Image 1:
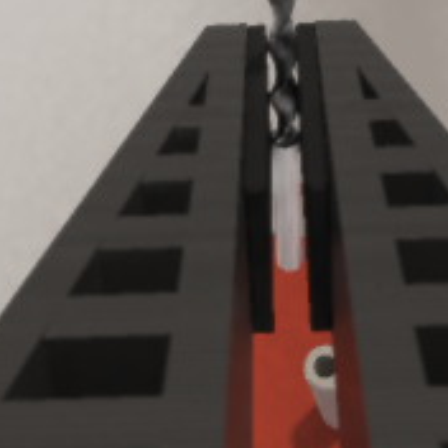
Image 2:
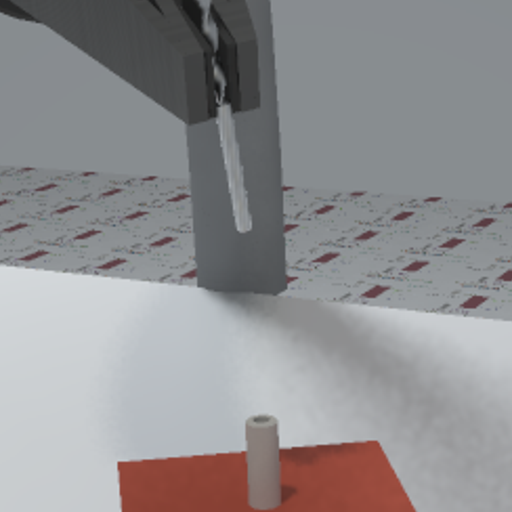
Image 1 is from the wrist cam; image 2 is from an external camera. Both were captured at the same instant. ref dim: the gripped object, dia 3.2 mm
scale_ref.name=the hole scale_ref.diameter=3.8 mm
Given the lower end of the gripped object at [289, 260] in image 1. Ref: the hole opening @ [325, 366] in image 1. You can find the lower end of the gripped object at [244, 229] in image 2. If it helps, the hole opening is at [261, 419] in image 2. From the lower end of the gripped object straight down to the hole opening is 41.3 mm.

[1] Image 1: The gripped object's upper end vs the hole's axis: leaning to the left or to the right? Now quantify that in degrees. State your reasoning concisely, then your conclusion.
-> Lower end at [289, 260]
30 mm back along its center line: [284, 114]
If it were straight, that would be at [241, 131]
The difference has a component of 45.5 px to the right
At about 9.66 px/mm, that's 45.5 / 9.66 = 4.7 mm
Its upper end leans asin(4.7 / 30) = 9° that way, so its lower end points to the left
So: 9 degrees right

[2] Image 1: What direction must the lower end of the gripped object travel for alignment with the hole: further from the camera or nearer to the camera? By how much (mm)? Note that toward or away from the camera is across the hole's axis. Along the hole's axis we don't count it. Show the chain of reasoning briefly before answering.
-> Image 1: lower end at [289, 260], hole at [325, 366]
Image 2: lower end at [244, 229], hole at [261, 419]
Let g be the gap along the axis, d the offset away from image 1's camera, and s the offset to the right in image 1
s ≈ 0.5 mm
In image 1 it looks 13.1 mm out along the axis: 0.37 g + 0.93 d = 13.1
In image 2 it looks 39.2 mm out along the axis: 0.94 g - 0.29 d - 0.2 s = 39.2
Solving: g = 41.1 mm, d = -2.3 mm
So: 2.3 mm further
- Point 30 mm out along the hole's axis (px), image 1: [294, 285]
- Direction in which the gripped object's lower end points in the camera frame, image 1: [0.03, 0.70, 0.72]
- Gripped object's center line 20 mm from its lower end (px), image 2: [228, 135]
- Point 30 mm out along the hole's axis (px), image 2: [255, 284]
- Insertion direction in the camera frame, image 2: [0.03, 0.93, 0.37]
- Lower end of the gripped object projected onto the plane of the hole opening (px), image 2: [253, 417]
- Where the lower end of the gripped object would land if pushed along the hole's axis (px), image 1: [333, 378]

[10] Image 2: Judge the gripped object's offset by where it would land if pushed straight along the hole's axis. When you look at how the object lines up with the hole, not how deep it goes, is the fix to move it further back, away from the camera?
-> No

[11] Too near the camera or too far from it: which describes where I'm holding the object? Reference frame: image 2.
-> Too far from it.
